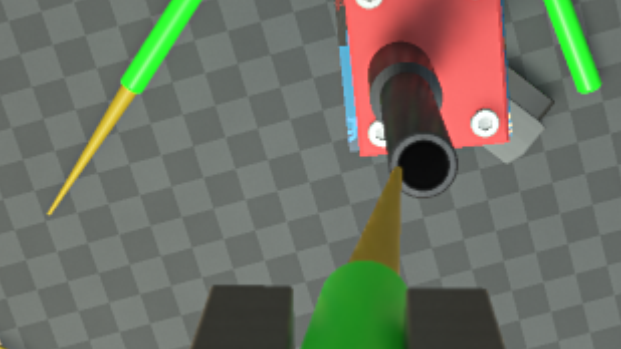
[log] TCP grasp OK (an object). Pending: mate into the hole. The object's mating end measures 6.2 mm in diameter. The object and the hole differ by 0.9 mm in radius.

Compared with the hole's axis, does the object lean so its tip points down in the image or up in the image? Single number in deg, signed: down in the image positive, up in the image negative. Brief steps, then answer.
Tip at (397,170)
50 mm back along its center line: (370,283)
If it were straight, that would be at (416,293)
The difference has a component of 9.1 px up in the image
At about 9.59 px/mm, that's 9.1 / 9.59 = 0.9 mm
Its tail end leans asin(0.9 / 50) = 1° that way, so its tip points down in the image
Final answer: 1

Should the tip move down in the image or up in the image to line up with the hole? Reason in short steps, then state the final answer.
Tip at (397,170), hole at (423,165)
Gap along the axis ≈ 9.7 mm
Pushed straight in, it lands at (394,154)
Its miss has a component of 11.0 px up in the image
Scale that way ≈ 6.49 px/mm
Offset = 11.0 / 6.49 = 1.7 mm
Final answer: down

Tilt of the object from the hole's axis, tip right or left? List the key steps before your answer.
Tip at (397,170)
50 mm back along its center line: (370,283)
If it were straight, that would be at (416,293)
The difference has a component of 46.9 px left
At about 10.17 px/mm, that's 46.9 / 10.17 = 4.6 mm
Its tail end leans asin(4.6 / 50) = 5° that way, so its tip points right
Final answer: right

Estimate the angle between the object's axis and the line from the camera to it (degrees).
13

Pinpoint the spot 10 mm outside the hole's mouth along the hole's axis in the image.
(427,182)

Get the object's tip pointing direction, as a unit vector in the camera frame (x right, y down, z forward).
[0.09, -0.23, 0.97]

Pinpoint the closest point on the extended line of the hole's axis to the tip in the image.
(427,182)
